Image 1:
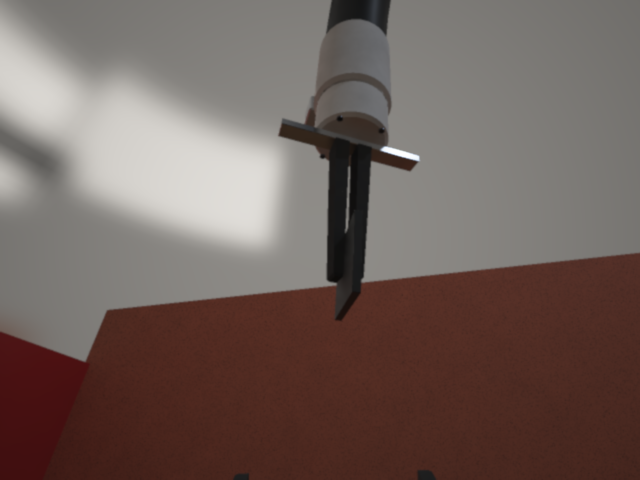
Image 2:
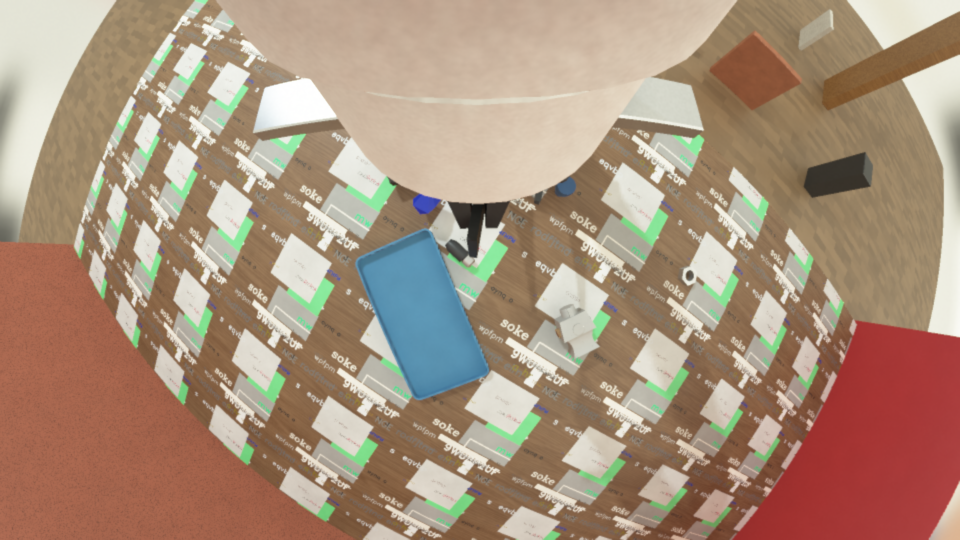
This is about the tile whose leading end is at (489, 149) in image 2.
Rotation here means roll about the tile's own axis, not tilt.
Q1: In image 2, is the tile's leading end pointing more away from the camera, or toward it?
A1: Away

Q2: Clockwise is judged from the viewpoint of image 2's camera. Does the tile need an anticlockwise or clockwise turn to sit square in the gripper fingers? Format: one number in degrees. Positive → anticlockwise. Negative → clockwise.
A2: 0
